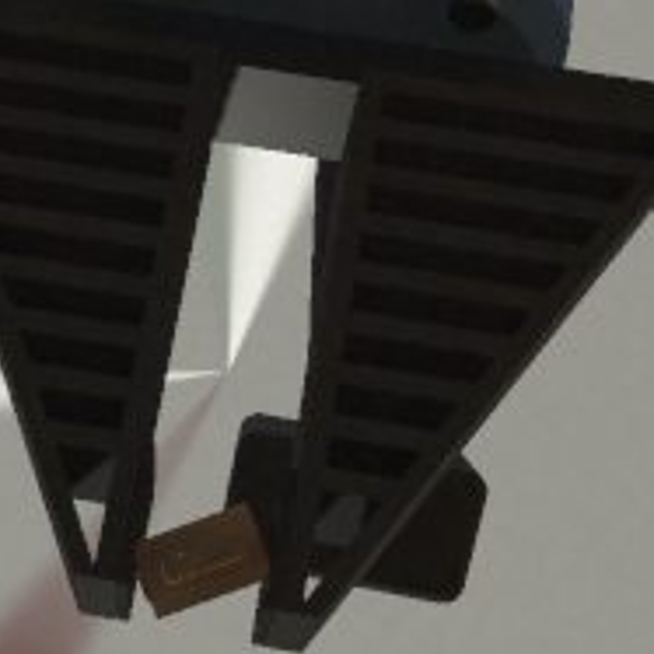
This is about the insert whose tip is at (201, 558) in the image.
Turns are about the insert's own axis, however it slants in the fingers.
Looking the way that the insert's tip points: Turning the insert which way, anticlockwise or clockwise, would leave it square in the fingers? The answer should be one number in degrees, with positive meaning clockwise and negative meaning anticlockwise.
-30
